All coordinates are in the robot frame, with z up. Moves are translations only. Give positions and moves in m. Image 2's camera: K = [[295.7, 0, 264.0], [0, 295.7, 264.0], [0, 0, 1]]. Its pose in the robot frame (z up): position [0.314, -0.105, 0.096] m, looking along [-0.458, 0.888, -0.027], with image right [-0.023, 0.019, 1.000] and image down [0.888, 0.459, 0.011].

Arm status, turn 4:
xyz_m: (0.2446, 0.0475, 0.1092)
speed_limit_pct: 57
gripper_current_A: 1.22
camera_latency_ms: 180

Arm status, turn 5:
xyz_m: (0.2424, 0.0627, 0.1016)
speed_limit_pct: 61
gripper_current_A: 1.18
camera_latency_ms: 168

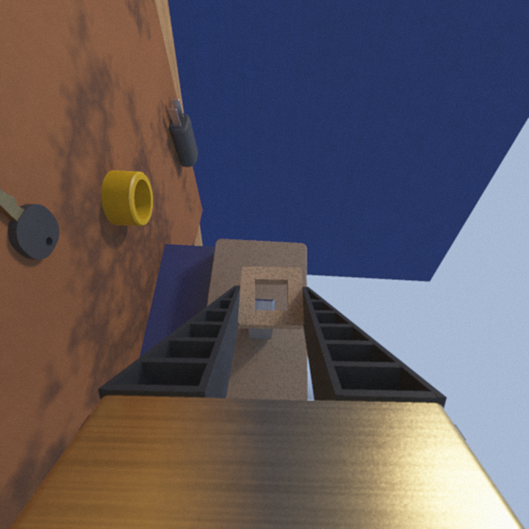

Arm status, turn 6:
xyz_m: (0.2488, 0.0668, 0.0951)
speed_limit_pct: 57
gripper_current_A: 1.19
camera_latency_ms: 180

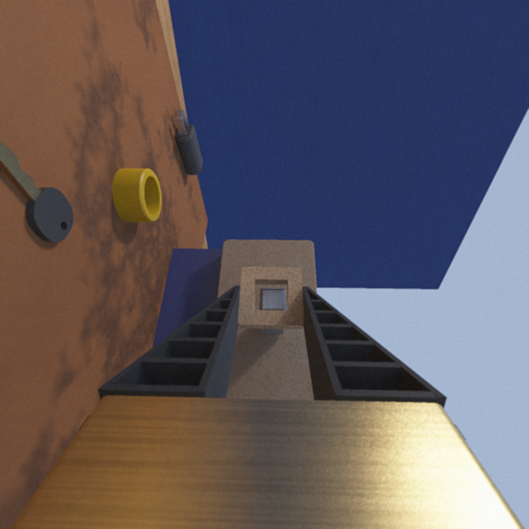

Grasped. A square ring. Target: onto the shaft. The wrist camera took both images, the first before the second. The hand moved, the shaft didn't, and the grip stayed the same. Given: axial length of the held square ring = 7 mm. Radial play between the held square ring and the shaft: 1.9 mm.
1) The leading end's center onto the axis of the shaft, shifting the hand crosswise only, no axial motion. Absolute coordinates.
(0.2483, 0.0668, 0.0960)

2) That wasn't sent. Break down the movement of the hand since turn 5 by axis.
(0.0064, 0.0041, -0.0065)
